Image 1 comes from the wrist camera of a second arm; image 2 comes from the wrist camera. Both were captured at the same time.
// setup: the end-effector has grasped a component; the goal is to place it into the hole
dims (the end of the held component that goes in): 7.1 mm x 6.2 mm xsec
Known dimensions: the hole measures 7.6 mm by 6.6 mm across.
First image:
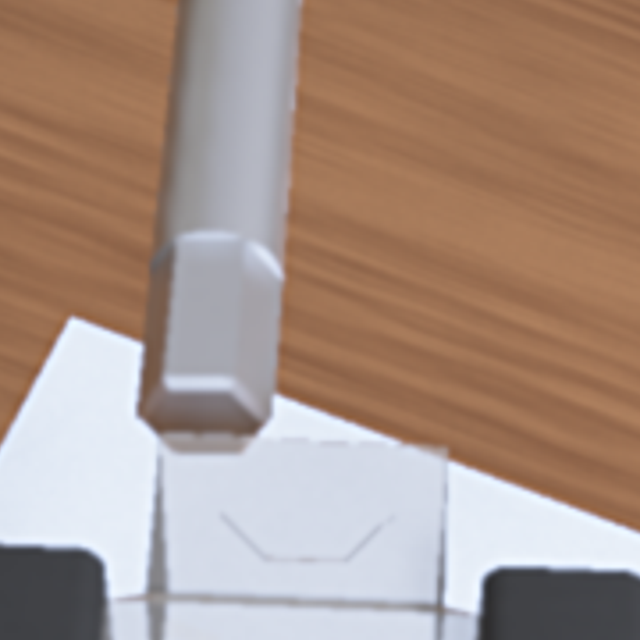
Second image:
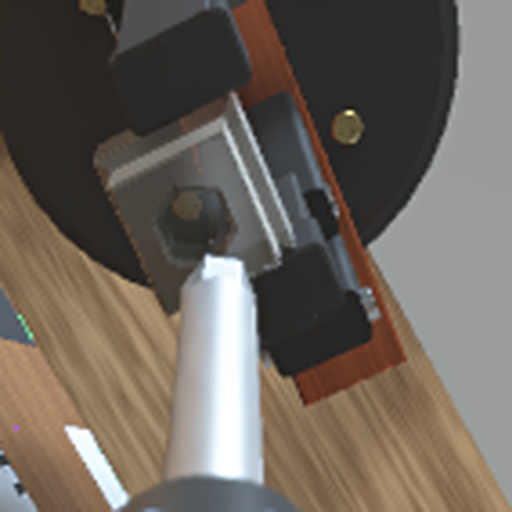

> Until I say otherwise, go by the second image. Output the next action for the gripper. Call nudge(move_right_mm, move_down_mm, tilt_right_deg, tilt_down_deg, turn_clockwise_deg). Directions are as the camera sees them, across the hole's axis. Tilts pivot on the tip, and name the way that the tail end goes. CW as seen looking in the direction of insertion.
nudge(-2.4, -4.8, 1, 0, -3)
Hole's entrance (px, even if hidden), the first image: [304, 513]
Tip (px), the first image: [203, 422]
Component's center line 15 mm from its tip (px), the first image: [221, 210]
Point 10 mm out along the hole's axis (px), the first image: [312, 361]
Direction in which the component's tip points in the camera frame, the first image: [0.02, 0.82, -0.57]
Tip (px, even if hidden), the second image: [218, 289]
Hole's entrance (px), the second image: [194, 227]
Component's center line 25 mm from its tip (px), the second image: [216, 358]
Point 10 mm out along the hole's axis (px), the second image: [193, 248]
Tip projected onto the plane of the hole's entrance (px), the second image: [218, 277]
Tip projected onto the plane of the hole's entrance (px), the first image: [196, 506]

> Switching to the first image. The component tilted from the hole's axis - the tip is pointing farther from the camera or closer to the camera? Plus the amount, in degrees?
1° closer

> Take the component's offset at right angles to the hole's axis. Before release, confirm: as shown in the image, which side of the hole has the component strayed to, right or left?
Left

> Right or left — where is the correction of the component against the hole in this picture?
Right
